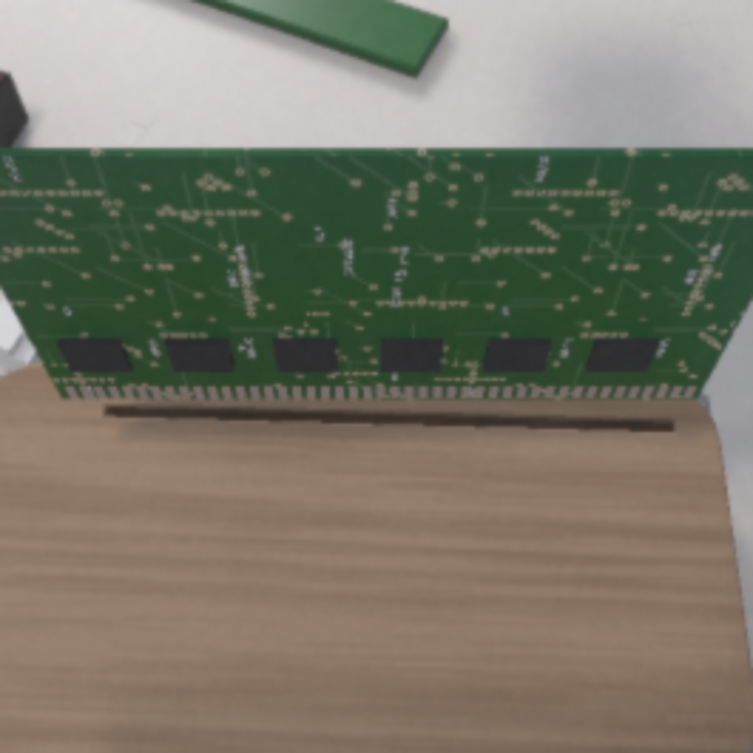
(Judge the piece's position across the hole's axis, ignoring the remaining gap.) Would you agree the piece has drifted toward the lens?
Yes
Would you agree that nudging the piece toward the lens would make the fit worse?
Yes
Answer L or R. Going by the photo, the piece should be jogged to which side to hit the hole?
R
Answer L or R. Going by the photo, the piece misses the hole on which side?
L
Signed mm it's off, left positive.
1.4 mm
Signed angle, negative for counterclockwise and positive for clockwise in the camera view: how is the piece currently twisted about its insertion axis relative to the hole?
-1.8°
